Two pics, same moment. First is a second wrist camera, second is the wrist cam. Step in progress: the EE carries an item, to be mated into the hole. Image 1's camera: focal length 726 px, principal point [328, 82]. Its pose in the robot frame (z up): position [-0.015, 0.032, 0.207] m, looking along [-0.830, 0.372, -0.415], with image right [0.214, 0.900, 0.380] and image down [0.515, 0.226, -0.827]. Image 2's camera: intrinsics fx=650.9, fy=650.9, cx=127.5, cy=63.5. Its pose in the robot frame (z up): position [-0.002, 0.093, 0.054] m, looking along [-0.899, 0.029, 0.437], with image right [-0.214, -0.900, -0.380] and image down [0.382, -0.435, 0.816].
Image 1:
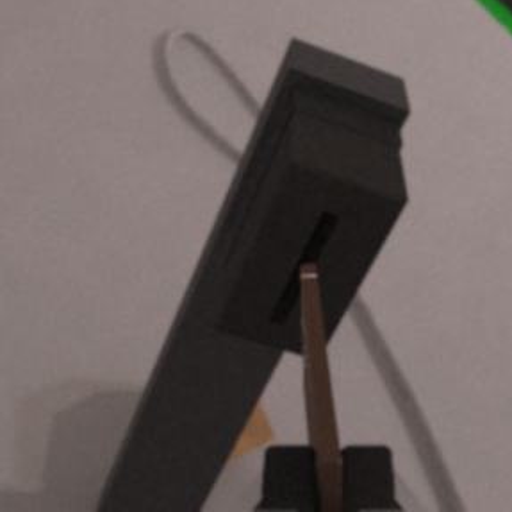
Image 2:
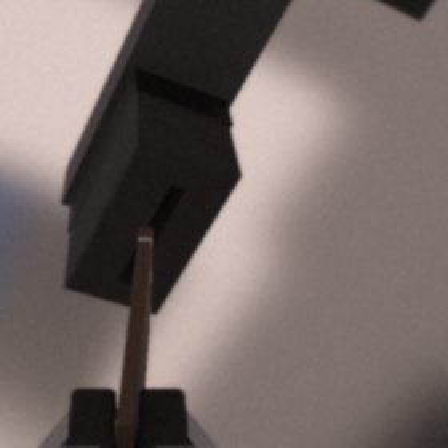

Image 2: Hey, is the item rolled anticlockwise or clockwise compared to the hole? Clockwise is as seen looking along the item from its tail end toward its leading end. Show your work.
Across its leading end, its midline runs from [139, 279] to [151, 280]
Matched to the hole, that would run from [139, 278] to [151, 282]
So it's rolled about 22° anticlockwise
=> Anticlockwise
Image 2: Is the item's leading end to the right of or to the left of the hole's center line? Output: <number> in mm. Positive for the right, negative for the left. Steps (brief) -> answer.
Leading end at [145, 280], hole at [150, 237]
Gap along the axis ≈ 11.3 mm
Pushed straight in, it lands at [144, 232]
Its miss has a component of 6.3 px to the left
Scale that way ≈ 5.49 px/mm
Offset = 6.3 / 5.49 = 1.1 mm
=> -1.1
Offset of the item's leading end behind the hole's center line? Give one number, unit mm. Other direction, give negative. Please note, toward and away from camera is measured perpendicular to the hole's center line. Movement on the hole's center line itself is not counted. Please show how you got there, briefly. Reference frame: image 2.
Image 2: leading end at [145, 280], hole at [150, 237]
Image 1: leading end at [308, 327], hole at [302, 270]
Let g be the gap along the axis, d the offset away from image 2's camera, and s the offset to the right in image 2
s ≈ -1.2 mm
In image 2 it looks 6.9 mm out along the axis: 0.68 g + 0.73 d + 0.01 s = 6.9
In image 1 it looks 8.2 mm out along the axis: 0.66 g - 0.75 d + 0.06 s = 8.2
Solving: g = 11.3 mm, d = -1.1 mm
=> -1.1
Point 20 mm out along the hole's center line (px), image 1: [299, 369]
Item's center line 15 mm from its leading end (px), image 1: [318, 411]
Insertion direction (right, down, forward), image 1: [0.00, -0.45, 0.89]
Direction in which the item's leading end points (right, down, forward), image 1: [-0.10, -0.42, 0.90]
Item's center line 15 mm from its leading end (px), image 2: [137, 360]
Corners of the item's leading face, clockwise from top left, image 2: [139, 226], [152, 227], [150, 328], [138, 327]
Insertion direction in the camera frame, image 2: [0.00, -0.47, 0.88]
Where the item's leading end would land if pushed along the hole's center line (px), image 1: [310, 275]
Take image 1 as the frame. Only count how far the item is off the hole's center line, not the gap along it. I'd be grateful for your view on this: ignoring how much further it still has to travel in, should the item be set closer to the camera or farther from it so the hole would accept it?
closer
